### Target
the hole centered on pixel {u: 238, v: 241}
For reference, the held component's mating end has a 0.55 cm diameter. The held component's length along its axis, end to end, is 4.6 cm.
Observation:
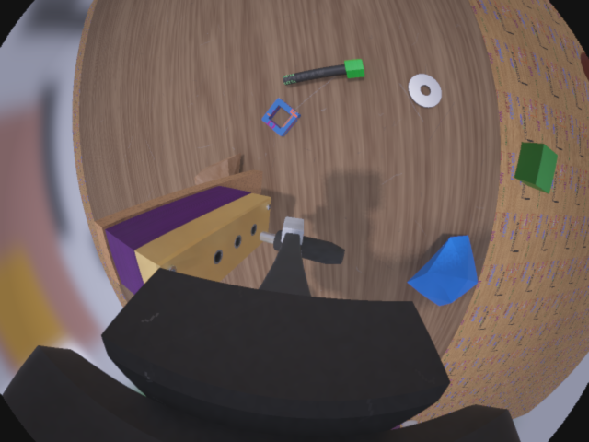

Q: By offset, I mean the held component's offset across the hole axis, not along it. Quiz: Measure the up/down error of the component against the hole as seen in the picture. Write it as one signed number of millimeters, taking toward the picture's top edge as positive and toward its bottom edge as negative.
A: +7.1 mm

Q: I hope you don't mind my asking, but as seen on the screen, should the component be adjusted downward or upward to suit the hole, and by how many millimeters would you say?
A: Downward, 7.1 mm

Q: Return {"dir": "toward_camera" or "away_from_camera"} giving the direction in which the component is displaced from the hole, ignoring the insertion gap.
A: {"dir": "away_from_camera"}

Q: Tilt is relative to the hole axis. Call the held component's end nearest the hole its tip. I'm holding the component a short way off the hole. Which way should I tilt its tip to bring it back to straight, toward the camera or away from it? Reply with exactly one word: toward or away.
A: toward

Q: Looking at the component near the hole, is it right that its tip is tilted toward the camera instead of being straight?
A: No
